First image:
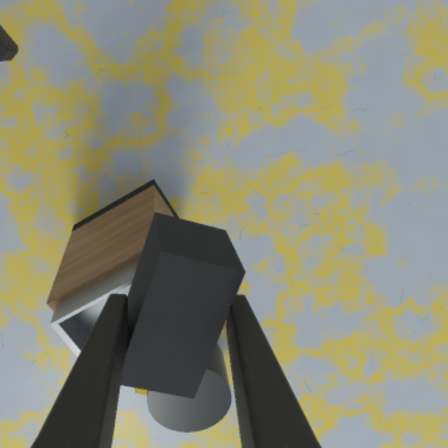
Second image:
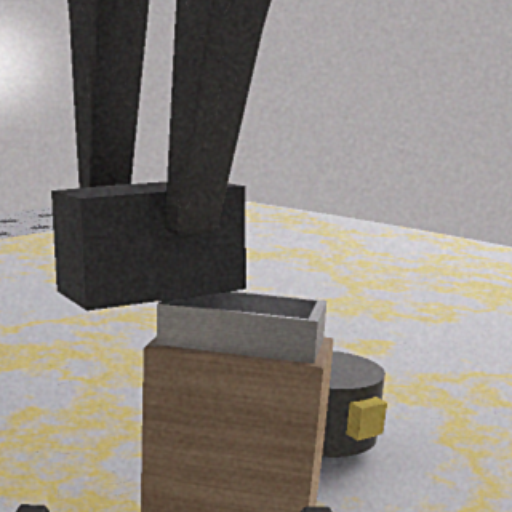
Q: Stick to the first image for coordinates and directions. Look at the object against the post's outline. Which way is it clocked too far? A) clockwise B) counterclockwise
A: B
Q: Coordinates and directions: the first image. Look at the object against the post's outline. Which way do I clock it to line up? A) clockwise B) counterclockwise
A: A
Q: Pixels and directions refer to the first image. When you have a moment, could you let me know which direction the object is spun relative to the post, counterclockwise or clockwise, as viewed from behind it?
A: Counterclockwise
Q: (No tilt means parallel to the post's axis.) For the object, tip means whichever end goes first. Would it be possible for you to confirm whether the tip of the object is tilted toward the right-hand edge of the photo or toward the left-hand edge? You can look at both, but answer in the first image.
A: It is tilted toward the left-hand edge.
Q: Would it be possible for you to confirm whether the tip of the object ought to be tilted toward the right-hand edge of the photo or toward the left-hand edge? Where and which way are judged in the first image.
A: It ought to be tilted toward the right-hand edge.
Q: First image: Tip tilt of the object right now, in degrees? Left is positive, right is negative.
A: +3°
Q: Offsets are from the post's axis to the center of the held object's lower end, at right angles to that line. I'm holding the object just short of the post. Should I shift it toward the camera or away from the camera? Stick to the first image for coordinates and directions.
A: I should shift it away from the camera.
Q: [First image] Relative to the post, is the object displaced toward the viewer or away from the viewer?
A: Toward the viewer
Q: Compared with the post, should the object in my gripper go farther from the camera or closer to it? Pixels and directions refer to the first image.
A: It should go farther from the camera.
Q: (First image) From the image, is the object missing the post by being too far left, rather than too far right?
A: No
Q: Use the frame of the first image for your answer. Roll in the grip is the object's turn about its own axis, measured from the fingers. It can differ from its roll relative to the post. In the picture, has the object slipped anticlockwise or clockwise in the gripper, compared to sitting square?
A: clockwise
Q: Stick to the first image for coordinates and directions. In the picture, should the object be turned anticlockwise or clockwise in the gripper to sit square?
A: anticlockwise
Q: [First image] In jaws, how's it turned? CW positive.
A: +18°
